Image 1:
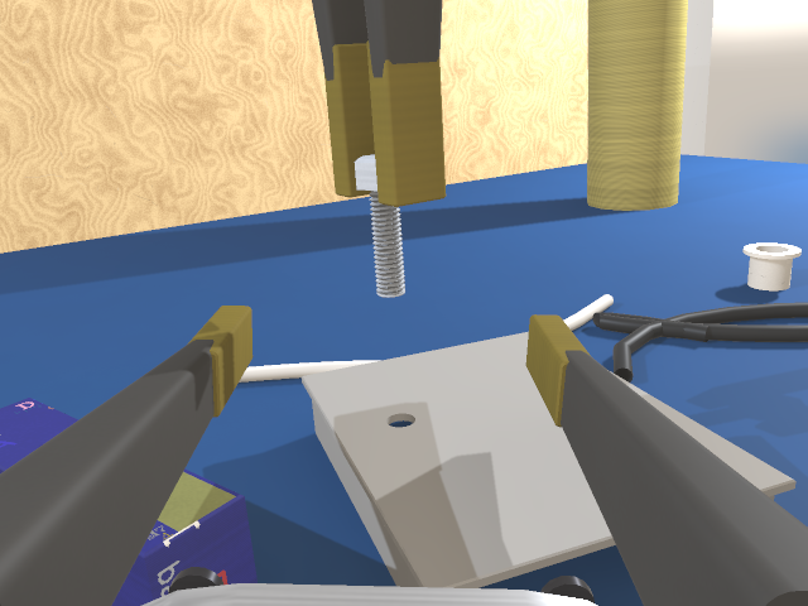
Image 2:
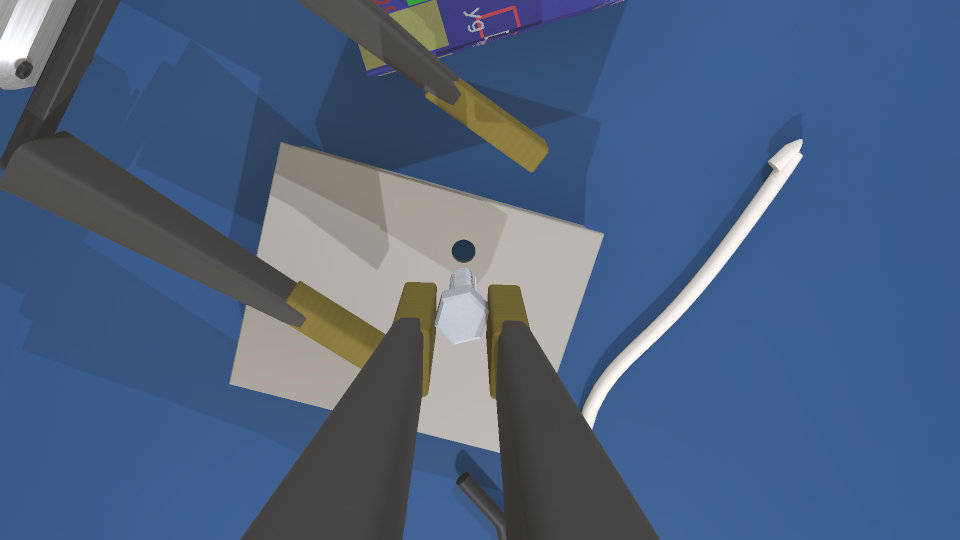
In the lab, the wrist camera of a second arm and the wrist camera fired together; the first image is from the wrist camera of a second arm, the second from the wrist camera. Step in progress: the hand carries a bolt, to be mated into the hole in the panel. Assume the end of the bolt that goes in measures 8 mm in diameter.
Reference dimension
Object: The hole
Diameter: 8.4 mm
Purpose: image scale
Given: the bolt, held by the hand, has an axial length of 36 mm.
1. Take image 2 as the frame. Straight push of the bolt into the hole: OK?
Yes. It's lined up and straight, so slide it straight in.
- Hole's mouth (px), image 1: (400, 420)
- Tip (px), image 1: (391, 293)
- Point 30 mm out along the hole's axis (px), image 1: (393, 320)
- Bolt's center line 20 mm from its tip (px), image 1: (386, 219)
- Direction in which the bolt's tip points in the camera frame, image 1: [0.06, 0.95, 0.31]
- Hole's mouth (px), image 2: (463, 251)
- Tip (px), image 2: (462, 280)
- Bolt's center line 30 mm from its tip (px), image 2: (461, 311)
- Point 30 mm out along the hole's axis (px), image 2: (462, 273)
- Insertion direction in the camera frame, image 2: [-0.01, -0.26, 0.96]
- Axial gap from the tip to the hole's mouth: 37.8 mm
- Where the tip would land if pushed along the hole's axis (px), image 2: (463, 251)
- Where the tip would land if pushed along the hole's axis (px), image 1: (400, 420)
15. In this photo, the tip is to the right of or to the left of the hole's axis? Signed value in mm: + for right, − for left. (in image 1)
-0.1
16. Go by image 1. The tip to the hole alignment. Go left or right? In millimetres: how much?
Right, 0.1 mm
